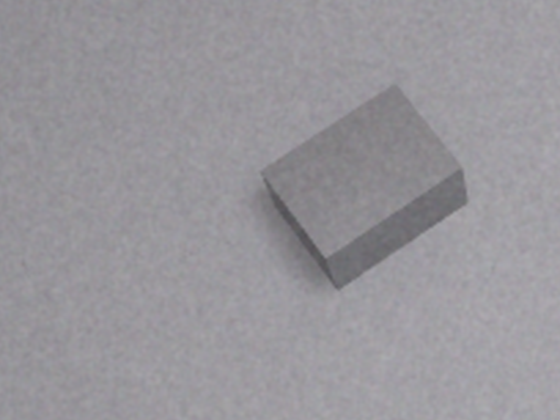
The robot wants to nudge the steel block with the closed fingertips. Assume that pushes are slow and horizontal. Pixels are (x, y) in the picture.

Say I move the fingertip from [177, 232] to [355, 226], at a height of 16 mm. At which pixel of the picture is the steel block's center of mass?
[366, 187]

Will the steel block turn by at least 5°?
Yes
